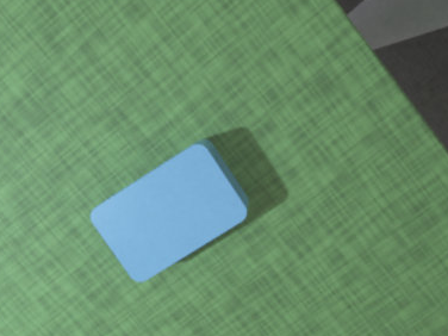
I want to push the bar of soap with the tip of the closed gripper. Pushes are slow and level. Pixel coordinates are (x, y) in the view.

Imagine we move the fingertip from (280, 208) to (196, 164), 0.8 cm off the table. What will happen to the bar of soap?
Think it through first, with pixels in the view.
In the view, it goes mostly left.
The center of mass is at (172, 209).
The push's line passes above the center of mass.
Pushing left, above the center of mass, turns it counterclockwise.
Answer: It slides, and turns counterclockwise by about 30° (seen from above).
